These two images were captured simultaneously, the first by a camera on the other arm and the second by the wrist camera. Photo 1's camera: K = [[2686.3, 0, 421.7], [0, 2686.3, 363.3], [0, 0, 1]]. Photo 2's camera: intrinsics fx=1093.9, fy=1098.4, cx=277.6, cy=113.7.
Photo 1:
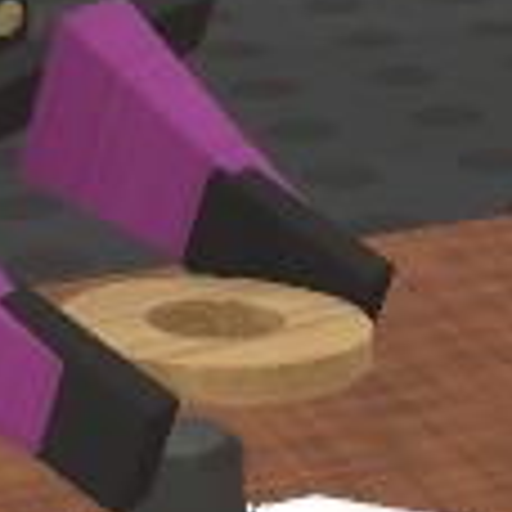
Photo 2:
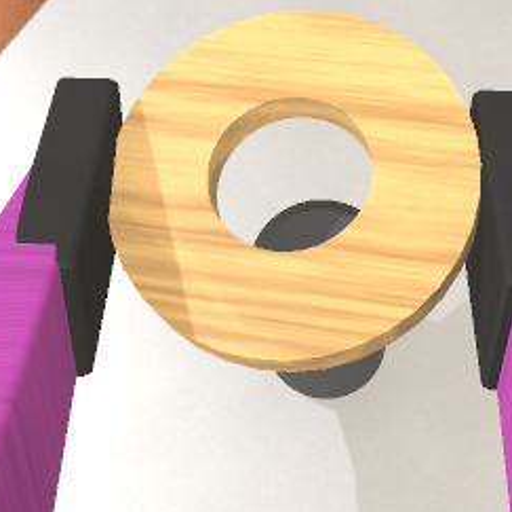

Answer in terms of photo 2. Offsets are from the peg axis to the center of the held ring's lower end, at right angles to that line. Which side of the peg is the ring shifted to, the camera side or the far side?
The far side, 4.6 mm.

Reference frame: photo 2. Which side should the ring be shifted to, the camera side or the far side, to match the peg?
The camera side, 4.6 mm.

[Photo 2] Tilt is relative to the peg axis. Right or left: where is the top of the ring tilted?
left

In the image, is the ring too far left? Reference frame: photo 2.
Yes

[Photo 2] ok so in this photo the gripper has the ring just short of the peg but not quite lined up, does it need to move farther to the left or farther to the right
farther to the right

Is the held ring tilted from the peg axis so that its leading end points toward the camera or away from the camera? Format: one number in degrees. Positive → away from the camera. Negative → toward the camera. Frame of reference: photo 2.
-0.5
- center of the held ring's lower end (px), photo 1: (213, 357)
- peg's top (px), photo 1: (176, 435)
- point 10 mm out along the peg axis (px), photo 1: (173, 363)
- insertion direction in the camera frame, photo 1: [0.00, 0.92, 0.38]
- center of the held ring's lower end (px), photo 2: (295, 190)
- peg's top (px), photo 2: (321, 262)
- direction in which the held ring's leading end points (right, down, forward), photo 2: [0.16, 0.45, 0.88]
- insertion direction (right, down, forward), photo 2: [0.05, 0.45, 0.89]
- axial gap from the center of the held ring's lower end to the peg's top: 10.9 mm
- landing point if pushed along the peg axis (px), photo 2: (299, 226)
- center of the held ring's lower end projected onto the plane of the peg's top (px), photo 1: (216, 436)

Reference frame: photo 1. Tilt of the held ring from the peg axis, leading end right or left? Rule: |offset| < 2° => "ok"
left

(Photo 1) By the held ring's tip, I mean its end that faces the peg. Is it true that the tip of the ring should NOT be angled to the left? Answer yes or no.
yes

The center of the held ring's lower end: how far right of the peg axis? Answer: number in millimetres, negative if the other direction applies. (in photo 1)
5.0

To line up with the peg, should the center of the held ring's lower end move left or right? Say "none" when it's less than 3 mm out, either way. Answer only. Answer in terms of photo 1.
left
